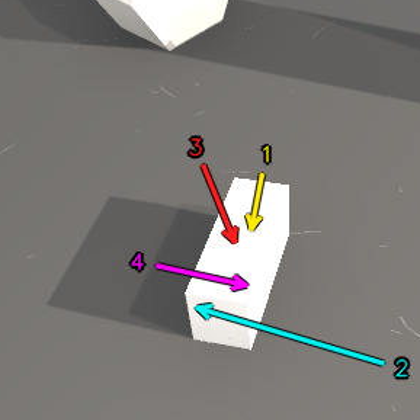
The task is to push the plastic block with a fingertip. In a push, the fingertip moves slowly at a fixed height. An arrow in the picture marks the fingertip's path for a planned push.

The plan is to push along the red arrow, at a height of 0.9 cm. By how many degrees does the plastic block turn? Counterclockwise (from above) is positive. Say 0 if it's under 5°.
-12
